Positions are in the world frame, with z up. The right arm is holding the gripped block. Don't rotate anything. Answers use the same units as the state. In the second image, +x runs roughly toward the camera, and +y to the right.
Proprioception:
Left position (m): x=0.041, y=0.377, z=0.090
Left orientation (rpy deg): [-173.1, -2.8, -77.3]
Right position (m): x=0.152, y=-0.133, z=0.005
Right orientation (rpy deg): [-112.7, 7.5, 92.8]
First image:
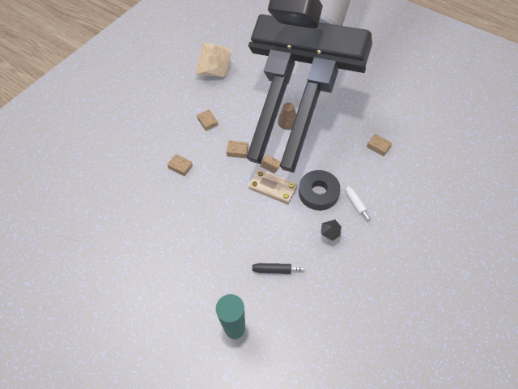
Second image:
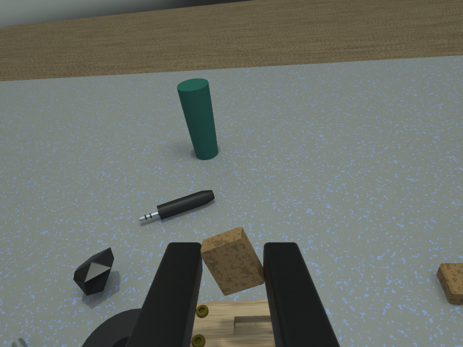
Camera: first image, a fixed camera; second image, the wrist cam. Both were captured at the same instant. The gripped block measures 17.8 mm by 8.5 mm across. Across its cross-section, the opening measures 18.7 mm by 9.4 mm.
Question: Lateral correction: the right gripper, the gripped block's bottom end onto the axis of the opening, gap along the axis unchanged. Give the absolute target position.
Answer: x=0.152, y=-0.133, z=0.005

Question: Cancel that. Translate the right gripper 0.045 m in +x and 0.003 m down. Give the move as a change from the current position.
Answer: x=0.045, y=0.000, z=-0.003
